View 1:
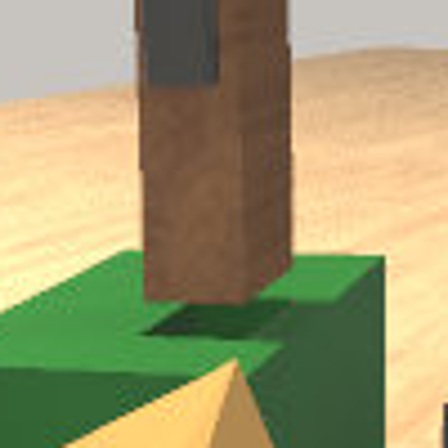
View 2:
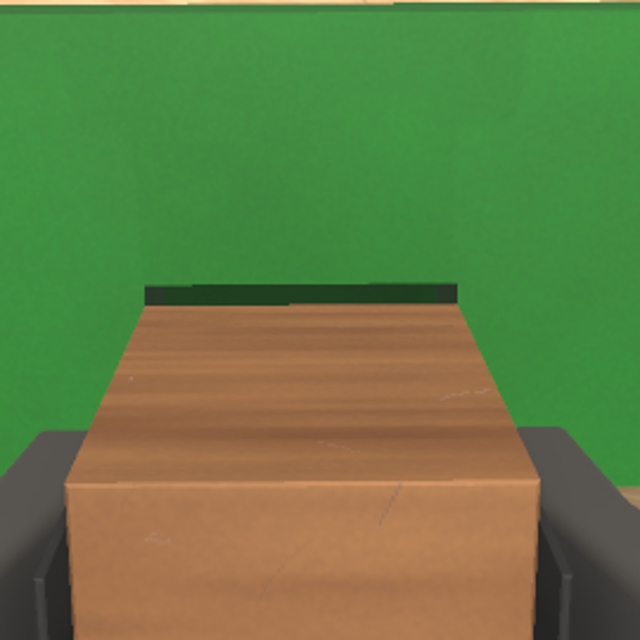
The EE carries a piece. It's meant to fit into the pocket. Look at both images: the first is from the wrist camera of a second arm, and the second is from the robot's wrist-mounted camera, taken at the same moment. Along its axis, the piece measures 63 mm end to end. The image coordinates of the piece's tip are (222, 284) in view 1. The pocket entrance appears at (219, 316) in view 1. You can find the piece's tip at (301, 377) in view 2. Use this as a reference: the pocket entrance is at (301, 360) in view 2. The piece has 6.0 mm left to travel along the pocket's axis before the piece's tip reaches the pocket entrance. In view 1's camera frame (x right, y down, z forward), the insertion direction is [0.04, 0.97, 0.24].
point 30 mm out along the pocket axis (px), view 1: (216, 154)
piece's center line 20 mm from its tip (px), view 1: (219, 176)
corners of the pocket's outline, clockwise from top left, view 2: (144, 285), (457, 283), (453, 433), (150, 436)
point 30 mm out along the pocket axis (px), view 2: (302, 433)
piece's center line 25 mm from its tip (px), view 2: (302, 441)
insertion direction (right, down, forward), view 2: [-0.01, -0.30, 0.95]
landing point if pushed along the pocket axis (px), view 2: (301, 365)
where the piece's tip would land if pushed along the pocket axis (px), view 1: (222, 316)
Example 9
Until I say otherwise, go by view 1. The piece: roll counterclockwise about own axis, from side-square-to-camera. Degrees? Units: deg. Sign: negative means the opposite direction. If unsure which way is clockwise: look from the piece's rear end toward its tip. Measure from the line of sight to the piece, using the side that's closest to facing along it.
-15.7
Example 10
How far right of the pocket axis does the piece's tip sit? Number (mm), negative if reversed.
0.5
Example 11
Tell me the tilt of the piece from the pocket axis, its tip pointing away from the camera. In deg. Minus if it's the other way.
0.1
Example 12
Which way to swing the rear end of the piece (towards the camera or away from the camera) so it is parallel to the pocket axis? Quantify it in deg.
0.1 degrees away
